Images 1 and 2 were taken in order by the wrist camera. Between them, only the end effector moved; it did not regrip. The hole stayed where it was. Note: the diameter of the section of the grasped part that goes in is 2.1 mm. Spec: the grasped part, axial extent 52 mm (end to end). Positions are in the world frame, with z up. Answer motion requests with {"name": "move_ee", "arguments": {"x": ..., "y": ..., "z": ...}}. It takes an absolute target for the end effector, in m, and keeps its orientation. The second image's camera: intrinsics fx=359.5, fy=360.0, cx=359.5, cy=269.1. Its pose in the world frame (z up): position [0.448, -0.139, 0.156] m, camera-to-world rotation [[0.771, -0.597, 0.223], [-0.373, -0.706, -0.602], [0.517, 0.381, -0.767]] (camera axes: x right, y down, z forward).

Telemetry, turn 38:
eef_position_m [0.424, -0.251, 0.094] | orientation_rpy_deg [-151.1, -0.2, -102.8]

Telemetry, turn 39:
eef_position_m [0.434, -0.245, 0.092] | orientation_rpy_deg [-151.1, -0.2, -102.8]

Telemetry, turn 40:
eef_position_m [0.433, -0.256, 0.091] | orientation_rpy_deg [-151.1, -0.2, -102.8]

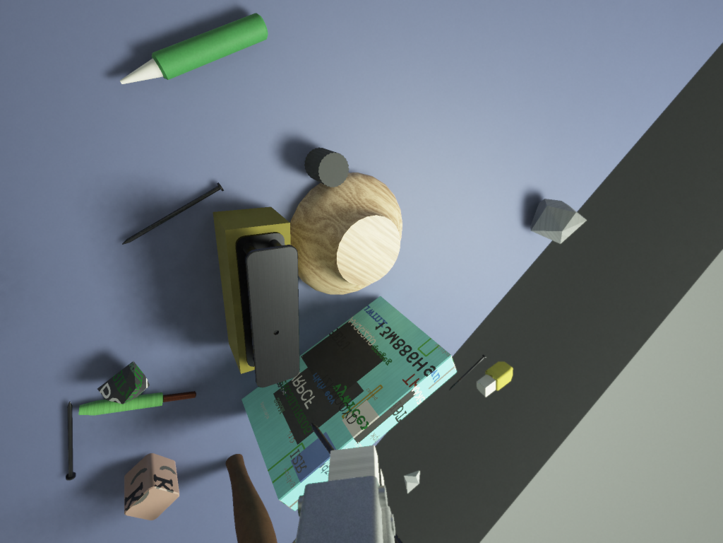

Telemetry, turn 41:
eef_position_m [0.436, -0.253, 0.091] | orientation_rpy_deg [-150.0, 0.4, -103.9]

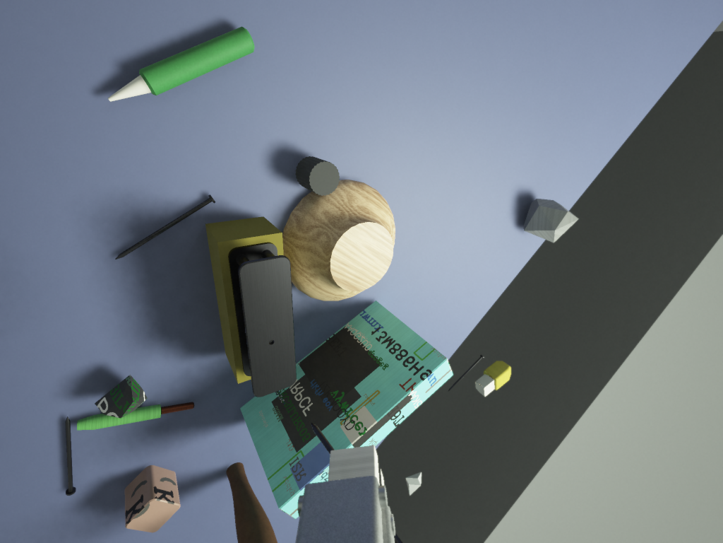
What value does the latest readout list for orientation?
[-150.0, 0.4, -103.9]

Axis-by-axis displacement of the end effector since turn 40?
[0.003, 0.003, 0.000]

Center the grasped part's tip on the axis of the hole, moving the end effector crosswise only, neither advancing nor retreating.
{"name": "move_ee", "arguments": {"x": 0.439, "y": -0.254, "z": 0.091}}

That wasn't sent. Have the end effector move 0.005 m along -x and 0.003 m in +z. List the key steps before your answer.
Now at [0.436, -0.253, 0.091]
Move by [-0.005, 0.000, 0.003]
x: 0.436 - 0.005 = 0.431
y: -0.253 + 0.000 = -0.253
z: 0.091 + 0.003 = 0.094
Final answer: {"name": "move_ee", "arguments": {"x": 0.431, "y": -0.253, "z": 0.094}}
